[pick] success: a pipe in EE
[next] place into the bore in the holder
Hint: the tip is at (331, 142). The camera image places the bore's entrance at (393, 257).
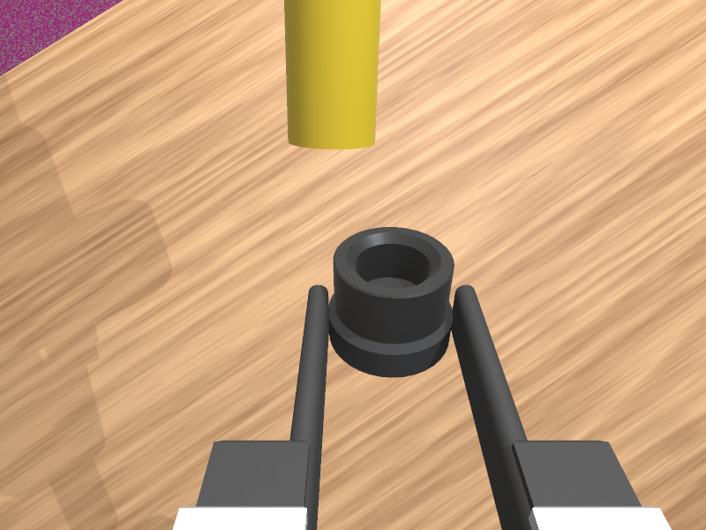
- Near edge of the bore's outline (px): (395, 281)
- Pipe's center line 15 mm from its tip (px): (332, 55)
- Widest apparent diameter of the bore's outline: 77 px
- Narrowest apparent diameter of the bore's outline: 45 px
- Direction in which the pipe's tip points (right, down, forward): [-0.03, 0.92, 0.39]
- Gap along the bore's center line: 0.0261 m
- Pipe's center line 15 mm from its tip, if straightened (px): (329, 57)
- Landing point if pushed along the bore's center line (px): (334, 255)
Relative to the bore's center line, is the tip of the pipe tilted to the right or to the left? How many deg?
1.1° left
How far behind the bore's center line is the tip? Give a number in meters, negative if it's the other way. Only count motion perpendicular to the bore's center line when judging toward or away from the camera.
+0.0006
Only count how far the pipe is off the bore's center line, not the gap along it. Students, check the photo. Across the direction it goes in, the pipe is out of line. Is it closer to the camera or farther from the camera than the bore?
Farther
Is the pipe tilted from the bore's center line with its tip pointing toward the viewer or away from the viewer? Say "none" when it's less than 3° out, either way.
Toward
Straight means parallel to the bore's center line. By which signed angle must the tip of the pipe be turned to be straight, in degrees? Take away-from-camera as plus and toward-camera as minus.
+13.5°
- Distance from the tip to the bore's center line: 0.0129 m
